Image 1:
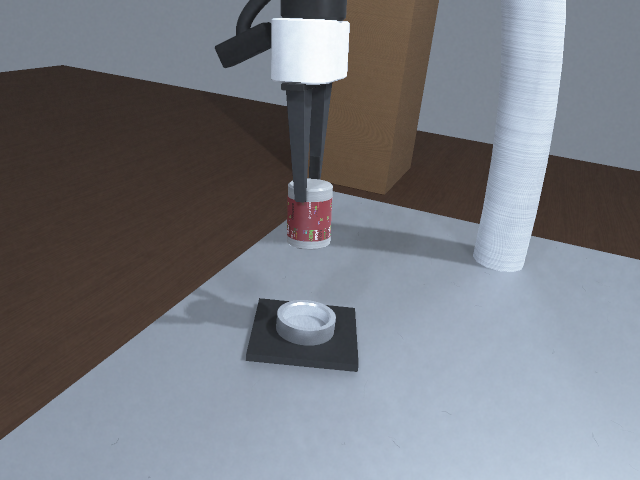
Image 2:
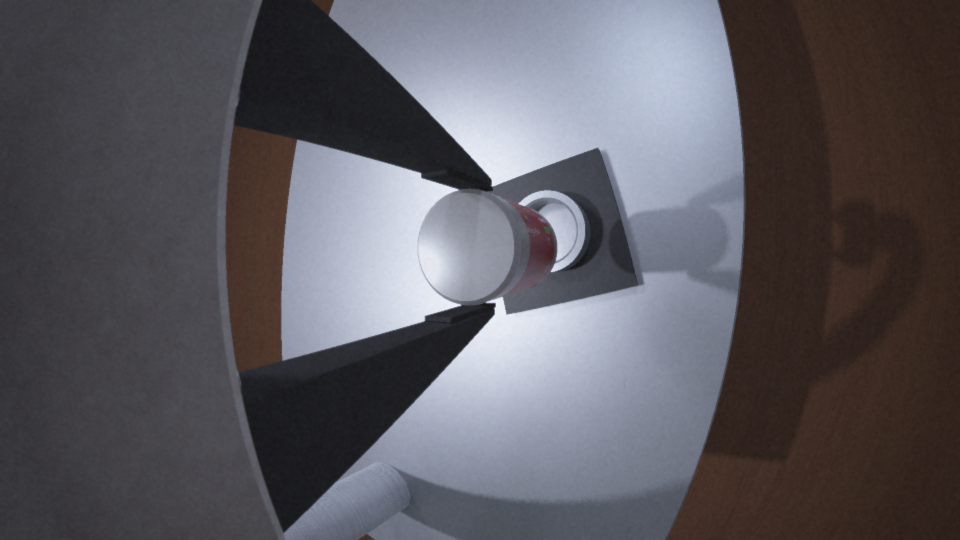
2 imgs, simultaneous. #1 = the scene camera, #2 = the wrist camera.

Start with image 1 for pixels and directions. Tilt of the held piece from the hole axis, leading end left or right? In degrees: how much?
4° right
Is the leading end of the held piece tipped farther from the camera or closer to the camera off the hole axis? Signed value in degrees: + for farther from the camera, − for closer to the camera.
-4
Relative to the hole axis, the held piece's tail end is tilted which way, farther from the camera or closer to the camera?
Farther
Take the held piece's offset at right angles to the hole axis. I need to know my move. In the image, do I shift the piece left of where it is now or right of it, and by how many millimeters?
Right of it, 6.5 mm
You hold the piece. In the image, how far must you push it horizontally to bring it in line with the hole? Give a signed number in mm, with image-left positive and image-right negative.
-6.5 mm
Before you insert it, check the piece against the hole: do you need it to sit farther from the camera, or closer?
Closer
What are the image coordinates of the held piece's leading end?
(308, 242)
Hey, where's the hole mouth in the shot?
(306, 314)
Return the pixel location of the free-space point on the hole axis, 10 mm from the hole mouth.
(307, 306)
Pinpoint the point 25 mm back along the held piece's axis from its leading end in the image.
(309, 220)
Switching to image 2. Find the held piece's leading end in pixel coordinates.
(518, 248)
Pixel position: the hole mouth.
(545, 231)
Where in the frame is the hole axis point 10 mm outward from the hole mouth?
(540, 229)
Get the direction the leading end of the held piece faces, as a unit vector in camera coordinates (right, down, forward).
[0.43, -0.05, 0.90]
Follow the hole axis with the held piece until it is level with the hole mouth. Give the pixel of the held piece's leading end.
(558, 254)
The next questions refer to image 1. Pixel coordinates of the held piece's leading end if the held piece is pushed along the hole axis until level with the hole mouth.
(301, 304)
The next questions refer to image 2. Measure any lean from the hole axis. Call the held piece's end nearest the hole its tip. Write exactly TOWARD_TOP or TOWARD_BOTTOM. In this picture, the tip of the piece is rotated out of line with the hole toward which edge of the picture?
TOWARD_TOP
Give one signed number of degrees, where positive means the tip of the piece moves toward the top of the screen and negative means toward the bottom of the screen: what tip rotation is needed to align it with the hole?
-2
